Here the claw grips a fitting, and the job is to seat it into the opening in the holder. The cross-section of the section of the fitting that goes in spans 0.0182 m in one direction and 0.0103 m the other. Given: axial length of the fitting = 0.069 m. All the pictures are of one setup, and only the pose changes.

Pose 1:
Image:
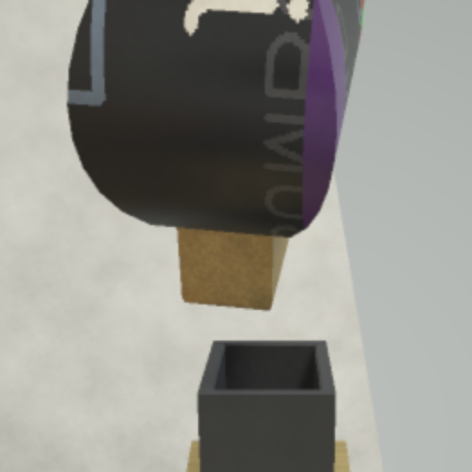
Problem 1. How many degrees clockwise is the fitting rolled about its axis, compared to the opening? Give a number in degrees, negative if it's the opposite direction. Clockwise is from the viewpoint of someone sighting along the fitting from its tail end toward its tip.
7.5
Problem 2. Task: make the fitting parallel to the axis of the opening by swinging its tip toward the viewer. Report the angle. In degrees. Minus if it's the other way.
21.5

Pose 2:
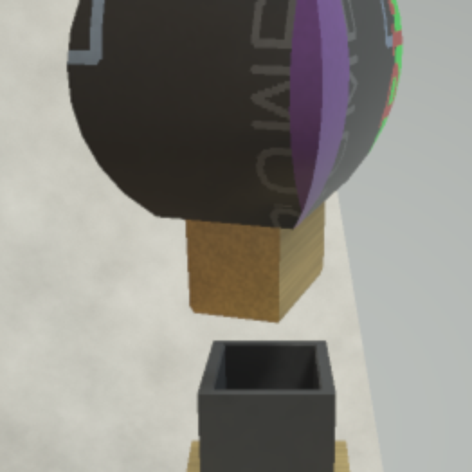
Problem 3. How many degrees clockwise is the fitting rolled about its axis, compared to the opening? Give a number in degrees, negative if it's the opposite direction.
17.3
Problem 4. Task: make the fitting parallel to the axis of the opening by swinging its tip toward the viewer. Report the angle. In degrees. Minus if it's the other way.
7.9

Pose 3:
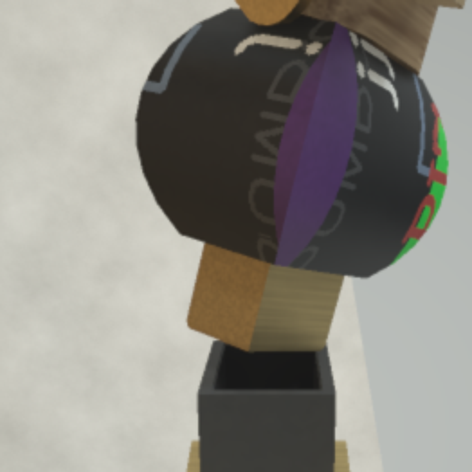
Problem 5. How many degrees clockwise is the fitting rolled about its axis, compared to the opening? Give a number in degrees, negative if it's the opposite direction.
35.0
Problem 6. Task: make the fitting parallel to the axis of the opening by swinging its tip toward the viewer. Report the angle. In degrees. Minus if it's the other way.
-5.2
